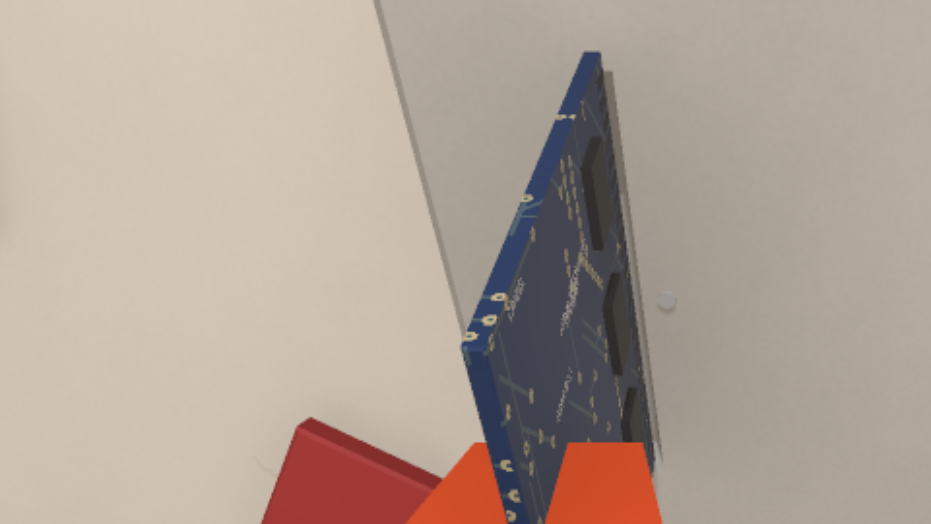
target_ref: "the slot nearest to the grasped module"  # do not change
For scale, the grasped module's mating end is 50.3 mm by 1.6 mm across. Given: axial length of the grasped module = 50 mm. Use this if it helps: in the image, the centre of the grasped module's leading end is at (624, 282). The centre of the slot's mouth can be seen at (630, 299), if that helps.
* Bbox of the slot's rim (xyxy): [585, 71, 664, 471]
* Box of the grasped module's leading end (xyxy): [584, 56, 655, 454]
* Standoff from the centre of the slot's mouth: 1.4 mm
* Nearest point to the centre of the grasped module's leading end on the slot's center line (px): (628, 305)
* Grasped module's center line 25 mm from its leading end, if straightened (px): (591, 422)
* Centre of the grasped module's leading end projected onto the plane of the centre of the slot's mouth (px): (626, 276)
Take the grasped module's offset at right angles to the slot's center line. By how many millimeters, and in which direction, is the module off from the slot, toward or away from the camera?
2.8 mm toward the camera
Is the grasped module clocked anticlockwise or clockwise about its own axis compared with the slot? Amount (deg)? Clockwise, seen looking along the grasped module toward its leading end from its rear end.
0°
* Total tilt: 0°
